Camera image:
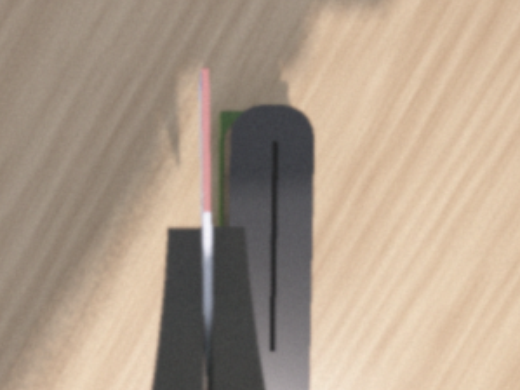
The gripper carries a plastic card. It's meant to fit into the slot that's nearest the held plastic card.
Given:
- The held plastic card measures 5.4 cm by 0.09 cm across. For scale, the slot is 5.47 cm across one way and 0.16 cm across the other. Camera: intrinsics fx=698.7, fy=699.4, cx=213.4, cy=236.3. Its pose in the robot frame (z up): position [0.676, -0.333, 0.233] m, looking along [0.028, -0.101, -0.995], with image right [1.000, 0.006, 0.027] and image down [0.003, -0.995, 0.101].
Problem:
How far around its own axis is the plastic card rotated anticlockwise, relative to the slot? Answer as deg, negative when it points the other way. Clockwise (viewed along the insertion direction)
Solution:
+1
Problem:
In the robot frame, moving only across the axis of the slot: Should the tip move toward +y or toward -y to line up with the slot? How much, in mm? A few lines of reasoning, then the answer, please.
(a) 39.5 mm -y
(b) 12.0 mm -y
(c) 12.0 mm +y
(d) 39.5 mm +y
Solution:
Move to the right ≈ 18.6 mm, along [1.00, 0.01, 0.00]
Move toward the bottom of the picture ≈ 12.2 mm, along [0.01, -1.00, 0.00]
y: 18.6 × 0.01 + 12.2 × -1.0 = -12.0 mm
Answer: b
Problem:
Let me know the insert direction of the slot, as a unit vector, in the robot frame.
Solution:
[0.00, 0.00, -1.00]
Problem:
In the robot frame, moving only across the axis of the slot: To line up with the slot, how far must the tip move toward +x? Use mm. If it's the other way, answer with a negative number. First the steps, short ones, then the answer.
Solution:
Move to the right ≈ 18.6 mm, along [1.00, 0.01, 0.00]
Move toward the bottom of the picture ≈ 12.2 mm, along [0.01, -1.00, 0.00]
x: 18.6 × 1.0 + 12.2 × 0.01 = 18.7 mm
Answer: +18.7
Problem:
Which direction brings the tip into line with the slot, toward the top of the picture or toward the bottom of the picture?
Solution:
Down
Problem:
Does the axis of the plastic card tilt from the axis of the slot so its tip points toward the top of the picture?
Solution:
Yes
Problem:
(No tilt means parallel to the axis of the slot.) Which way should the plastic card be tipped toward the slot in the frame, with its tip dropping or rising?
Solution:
dropping
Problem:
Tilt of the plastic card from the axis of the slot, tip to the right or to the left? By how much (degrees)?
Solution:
0°
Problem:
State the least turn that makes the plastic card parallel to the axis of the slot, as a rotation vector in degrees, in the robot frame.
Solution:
[-4, 0, 0]
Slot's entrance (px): (273, 247)
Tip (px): (202, 202)
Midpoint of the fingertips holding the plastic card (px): (206, 257)
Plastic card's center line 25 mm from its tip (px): (203, 217)
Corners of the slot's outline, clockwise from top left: (272, 143), (278, 143), (275, 348), (269, 348)
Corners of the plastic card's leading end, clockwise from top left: (198, 95), (202, 95), (205, 303), (201, 303)
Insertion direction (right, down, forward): [-0.03, -0.10, 0.99]
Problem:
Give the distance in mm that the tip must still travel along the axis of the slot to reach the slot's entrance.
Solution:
Unclear when looking along the axis: about 0 to 18 mm. A side view would settle it.
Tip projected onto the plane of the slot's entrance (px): (201, 200)
